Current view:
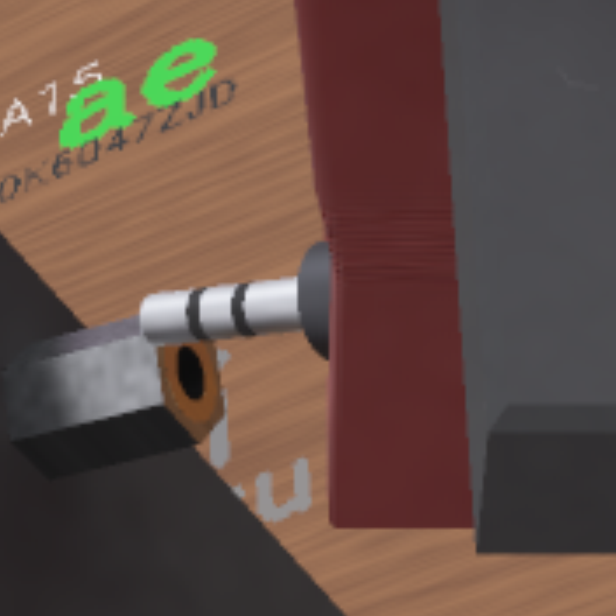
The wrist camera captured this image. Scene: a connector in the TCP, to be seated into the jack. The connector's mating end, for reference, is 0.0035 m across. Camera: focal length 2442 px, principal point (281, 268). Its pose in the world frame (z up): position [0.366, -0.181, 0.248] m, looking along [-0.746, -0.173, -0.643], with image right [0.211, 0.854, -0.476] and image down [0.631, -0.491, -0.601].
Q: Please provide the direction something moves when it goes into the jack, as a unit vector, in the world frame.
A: [-0.36, -0.93, 0.00]
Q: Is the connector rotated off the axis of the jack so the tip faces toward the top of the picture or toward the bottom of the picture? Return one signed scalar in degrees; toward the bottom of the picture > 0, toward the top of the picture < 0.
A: -7
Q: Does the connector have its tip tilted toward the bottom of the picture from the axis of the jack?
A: No
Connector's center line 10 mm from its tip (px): (275, 306)
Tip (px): (149, 320)
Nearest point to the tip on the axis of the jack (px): (194, 372)
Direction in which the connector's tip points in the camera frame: [-0.84, 0.10, 0.53]
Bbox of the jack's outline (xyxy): [175, 345, 204, 401]
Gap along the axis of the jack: 0 mm
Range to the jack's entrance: 16.7 cm
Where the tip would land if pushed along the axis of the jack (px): (144, 321)
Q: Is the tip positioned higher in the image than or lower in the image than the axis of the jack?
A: Higher
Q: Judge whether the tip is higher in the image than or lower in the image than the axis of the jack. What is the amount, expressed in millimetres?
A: Higher, 4 mm
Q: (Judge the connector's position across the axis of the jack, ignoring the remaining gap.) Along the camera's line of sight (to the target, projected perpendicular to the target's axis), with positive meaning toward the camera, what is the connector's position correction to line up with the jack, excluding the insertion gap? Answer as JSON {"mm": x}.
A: {"mm": -4}
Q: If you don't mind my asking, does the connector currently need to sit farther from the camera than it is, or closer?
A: farther
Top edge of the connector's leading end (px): (146, 302)
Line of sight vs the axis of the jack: 62°
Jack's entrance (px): (190, 373)
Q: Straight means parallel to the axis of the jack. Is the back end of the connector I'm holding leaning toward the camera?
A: Yes.
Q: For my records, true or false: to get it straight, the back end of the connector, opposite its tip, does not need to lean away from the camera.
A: False
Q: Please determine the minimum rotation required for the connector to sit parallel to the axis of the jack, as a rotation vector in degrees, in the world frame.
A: [0, 0, 10]
